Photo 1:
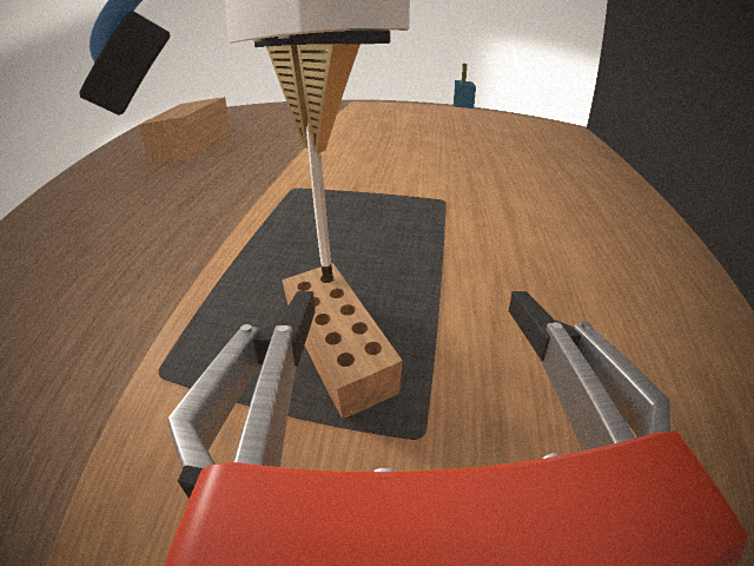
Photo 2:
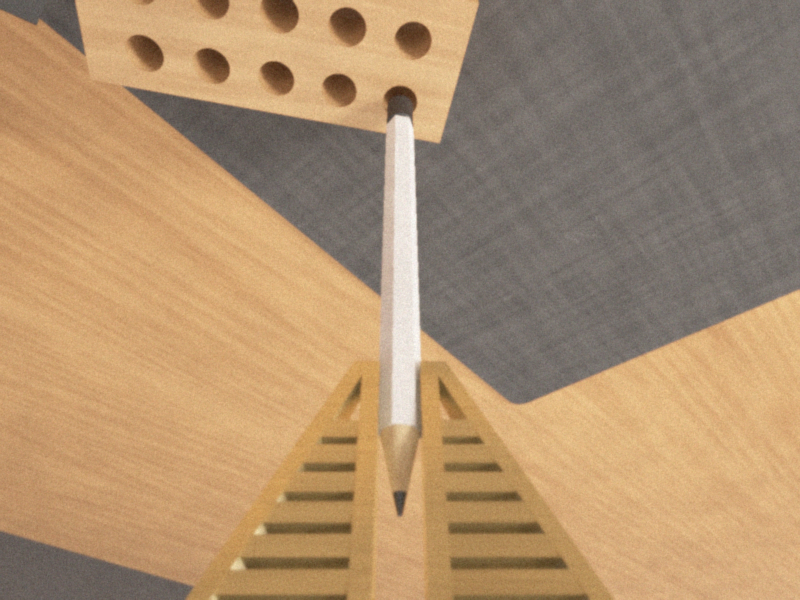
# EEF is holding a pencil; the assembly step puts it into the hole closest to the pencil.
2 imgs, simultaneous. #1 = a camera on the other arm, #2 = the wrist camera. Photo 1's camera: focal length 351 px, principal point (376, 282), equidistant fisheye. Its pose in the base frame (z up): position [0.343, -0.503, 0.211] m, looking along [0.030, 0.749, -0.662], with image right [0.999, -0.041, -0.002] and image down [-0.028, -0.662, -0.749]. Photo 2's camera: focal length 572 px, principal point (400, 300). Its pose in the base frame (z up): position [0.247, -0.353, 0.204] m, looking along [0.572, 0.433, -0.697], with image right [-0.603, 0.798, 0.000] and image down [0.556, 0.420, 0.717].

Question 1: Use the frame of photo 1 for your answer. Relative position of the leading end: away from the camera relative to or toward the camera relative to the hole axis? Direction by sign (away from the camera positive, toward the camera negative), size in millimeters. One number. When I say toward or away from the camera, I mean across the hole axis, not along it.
0.2

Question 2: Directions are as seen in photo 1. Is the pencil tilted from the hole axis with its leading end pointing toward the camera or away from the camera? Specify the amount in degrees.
0°

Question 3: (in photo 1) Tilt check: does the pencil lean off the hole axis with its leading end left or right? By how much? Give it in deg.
0°
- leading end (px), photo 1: (327, 276)
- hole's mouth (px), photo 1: (327, 278)
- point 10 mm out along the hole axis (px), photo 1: (326, 268)
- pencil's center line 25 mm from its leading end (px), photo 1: (324, 250)
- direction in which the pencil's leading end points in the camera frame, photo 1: [0.00, 0.75, 0.66]
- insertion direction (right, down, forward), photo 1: [0.00, 0.75, 0.66]
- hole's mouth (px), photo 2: (399, 102)
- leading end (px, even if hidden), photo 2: (399, 105)
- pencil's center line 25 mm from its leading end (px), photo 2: (399, 149)
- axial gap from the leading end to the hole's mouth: 1.3 mm
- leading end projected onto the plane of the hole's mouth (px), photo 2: (399, 103)
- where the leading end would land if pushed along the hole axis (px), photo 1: (327, 278)

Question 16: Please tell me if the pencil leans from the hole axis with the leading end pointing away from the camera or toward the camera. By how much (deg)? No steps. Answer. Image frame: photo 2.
0°
